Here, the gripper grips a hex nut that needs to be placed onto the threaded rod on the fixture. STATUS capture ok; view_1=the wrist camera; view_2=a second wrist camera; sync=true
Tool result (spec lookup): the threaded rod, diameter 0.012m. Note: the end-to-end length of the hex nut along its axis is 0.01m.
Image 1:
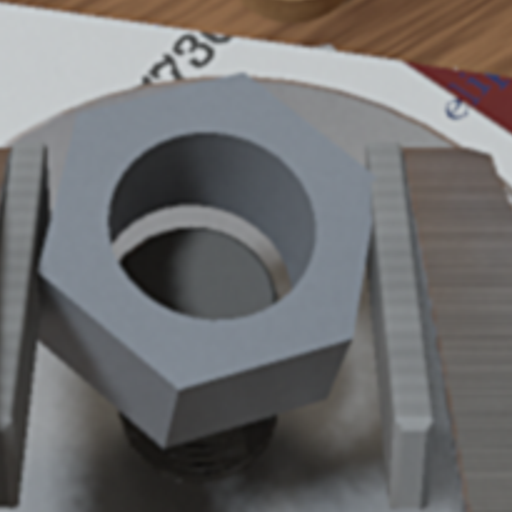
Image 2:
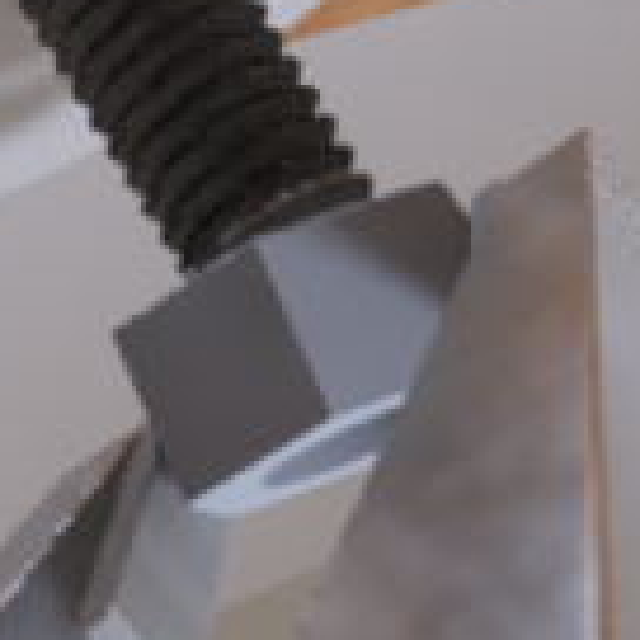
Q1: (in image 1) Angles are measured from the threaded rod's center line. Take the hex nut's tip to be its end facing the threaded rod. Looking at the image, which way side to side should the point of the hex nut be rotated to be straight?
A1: Right
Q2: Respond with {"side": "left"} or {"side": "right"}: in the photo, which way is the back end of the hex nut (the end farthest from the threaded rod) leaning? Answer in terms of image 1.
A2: {"side": "right"}
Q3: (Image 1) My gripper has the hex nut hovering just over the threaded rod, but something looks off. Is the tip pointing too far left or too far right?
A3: Too far left.
